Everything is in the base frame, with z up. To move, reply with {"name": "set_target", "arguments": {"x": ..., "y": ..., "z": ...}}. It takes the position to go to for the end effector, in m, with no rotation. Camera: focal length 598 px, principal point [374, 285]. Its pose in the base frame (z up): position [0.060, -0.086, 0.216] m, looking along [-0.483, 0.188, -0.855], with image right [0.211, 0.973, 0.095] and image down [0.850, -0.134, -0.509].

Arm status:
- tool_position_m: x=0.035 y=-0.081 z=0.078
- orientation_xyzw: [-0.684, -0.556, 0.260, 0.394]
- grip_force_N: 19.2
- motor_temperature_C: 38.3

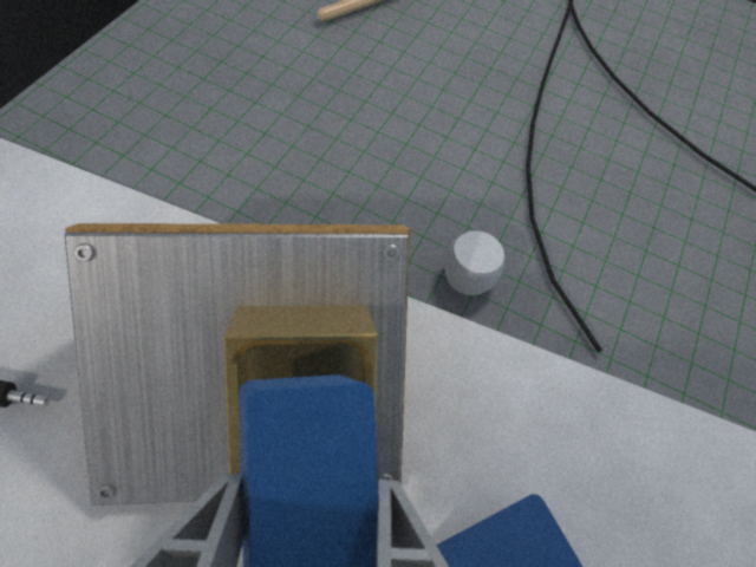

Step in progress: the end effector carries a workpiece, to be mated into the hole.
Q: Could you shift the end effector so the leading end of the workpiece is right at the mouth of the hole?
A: {"name": "set_target", "arguments": {"x": 0.023, "y": -0.078, "z": 0.067}}
